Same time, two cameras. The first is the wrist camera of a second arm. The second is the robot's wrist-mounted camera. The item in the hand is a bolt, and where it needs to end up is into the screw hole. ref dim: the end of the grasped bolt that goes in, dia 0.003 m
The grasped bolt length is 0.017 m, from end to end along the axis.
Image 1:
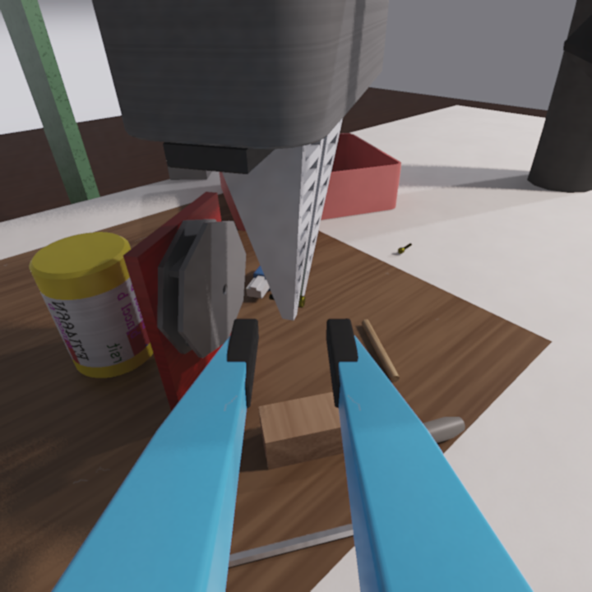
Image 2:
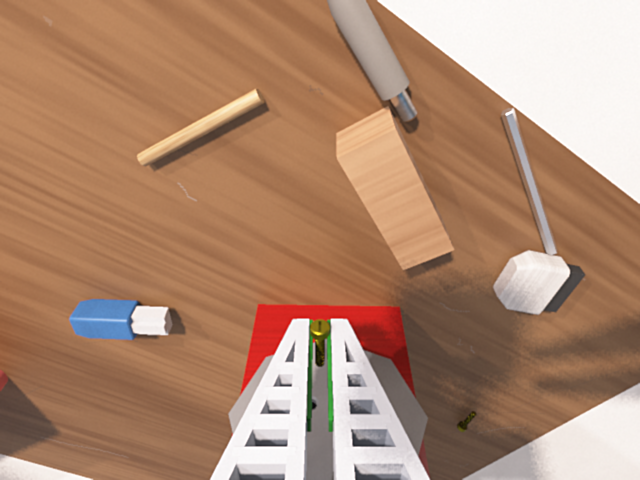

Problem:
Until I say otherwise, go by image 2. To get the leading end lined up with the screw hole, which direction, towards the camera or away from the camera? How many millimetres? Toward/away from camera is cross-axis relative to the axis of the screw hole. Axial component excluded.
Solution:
away, 2.5 mm
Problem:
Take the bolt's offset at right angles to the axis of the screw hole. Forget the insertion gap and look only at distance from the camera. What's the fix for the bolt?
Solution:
Move it away from the camera.
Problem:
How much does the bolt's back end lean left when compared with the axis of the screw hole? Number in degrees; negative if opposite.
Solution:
-0.1
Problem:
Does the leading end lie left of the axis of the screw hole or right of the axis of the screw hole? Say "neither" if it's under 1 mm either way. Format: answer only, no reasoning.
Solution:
right
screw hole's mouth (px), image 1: (225, 289)
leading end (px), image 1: (269, 296)
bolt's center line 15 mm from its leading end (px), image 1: (300, 301)
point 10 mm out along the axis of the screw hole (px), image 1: (244, 292)
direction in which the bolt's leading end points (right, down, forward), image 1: [-0.96, -0.15, 0.25]
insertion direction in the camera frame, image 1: [-0.96, -0.15, 0.25]
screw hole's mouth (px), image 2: (311, 403)
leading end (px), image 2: (319, 363)
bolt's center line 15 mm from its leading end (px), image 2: (319, 329)
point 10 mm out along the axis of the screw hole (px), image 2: (310, 385)
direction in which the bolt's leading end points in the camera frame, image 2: [0.00, 0.81, 0.59]
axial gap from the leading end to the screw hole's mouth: 24.7 mm
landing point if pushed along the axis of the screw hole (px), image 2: (319, 409)
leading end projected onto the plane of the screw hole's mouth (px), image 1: (221, 289)
